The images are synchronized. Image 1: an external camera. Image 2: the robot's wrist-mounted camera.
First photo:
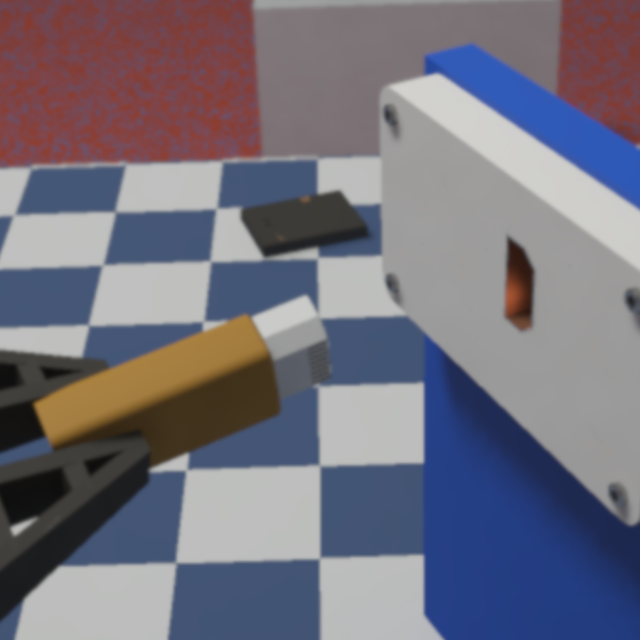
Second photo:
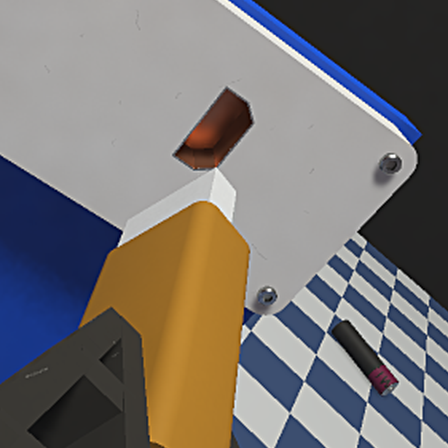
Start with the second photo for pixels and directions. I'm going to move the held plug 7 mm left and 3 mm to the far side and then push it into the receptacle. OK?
Not yet. That move goes the wrong way. Tilt the held plug's back end 10° right and 4° to the near side, pivoting on its tip. Roll it 16° counterclockwise, as seen from its back end. Move the held plug 7 mm right and 3 mm to the far side. Then push it straight in.
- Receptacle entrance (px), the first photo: (519, 288)
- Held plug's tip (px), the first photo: (320, 341)
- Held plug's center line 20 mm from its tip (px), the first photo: (216, 384)
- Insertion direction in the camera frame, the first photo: [0.88, -0.26, 0.39]
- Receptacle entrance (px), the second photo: (216, 134)
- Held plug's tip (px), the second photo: (187, 213)
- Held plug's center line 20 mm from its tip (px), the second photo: (166, 296)
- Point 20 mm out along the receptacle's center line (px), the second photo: (224, 175)
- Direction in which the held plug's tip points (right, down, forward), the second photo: [0.17, -0.48, 0.86]
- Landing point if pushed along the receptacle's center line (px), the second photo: (181, 126)
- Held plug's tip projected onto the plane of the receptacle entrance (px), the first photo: (498, 284)
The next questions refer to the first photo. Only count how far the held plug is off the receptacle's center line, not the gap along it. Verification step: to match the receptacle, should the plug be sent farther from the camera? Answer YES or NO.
NO
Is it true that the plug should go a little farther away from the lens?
No
